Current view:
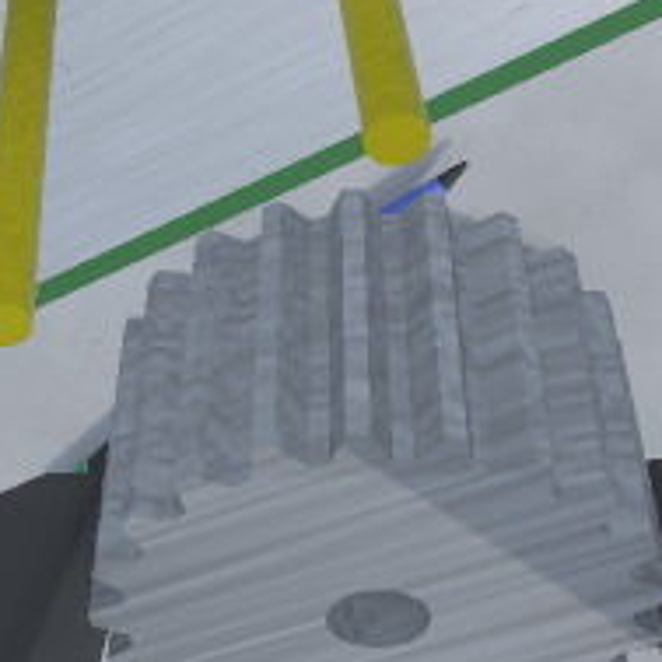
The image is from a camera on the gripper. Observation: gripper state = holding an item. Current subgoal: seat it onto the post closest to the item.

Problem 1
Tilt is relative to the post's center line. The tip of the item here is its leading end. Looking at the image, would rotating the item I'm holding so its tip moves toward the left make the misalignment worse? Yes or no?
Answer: No
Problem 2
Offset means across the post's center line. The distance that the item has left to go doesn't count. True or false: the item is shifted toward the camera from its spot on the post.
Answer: True
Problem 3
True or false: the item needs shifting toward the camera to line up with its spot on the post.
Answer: False
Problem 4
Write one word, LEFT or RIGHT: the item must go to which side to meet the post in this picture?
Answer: RIGHT
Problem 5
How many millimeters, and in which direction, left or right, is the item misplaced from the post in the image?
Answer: 6 mm, left
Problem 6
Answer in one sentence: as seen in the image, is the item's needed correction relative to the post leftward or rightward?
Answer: Its needed correction is rightward.
